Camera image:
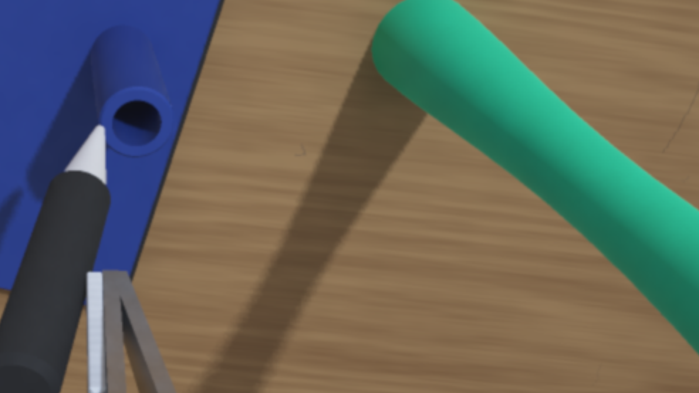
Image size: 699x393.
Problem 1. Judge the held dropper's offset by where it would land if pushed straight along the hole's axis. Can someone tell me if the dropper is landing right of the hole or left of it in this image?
It's landing left of it.
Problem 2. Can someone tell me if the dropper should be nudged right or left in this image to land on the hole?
It should be nudged right.
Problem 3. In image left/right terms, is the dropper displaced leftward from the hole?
Yes
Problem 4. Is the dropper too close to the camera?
Yes.
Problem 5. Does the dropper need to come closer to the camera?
No.
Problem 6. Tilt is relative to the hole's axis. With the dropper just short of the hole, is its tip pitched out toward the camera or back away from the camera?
Out toward the camera
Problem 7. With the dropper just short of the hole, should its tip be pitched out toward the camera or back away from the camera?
Back away from the camera
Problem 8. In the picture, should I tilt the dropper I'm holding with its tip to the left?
Yes
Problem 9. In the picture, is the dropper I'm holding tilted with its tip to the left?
No
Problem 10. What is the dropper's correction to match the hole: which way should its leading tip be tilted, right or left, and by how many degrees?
Left, 14 degrees
